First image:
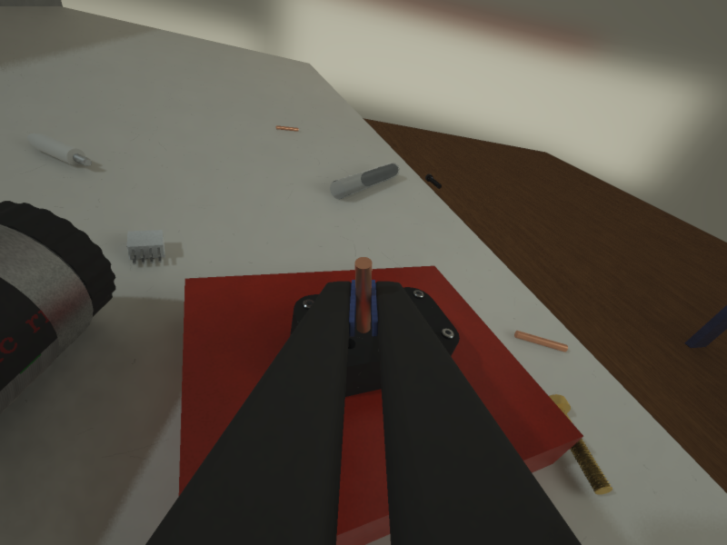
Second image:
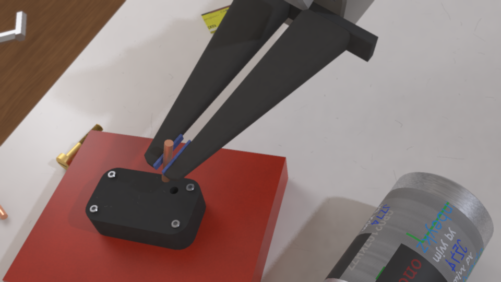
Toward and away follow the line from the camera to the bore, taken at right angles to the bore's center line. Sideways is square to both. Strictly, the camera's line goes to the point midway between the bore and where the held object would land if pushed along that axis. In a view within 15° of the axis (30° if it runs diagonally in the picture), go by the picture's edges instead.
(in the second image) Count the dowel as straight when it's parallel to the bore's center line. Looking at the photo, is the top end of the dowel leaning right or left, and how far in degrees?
Right, 16.1°
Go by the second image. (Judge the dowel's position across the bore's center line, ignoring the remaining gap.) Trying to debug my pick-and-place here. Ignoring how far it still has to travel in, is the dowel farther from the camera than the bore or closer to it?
Farther
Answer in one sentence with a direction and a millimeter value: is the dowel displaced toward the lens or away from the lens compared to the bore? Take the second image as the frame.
It is displaced 2.5 mm away from the lens.
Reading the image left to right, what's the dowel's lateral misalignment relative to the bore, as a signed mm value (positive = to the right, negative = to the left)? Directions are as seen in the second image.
-1.5 mm
